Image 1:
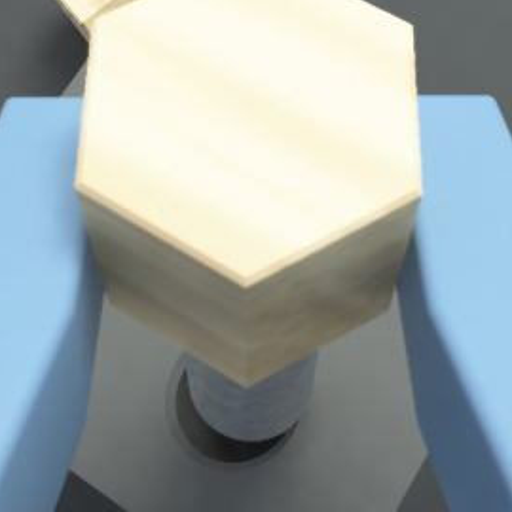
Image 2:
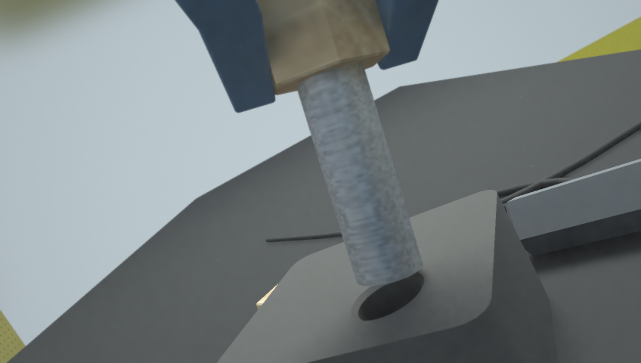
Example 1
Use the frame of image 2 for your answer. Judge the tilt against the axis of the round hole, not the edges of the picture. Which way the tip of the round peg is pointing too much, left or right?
It points too much to the left.
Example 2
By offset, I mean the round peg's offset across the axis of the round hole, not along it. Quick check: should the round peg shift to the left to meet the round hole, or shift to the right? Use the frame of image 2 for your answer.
It should shift to the left.
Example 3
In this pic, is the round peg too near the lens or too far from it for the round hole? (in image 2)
Too far
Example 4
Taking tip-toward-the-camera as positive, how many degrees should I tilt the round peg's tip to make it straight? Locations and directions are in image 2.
-5 degrees
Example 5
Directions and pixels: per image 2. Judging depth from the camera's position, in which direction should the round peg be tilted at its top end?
Toward the camera's position
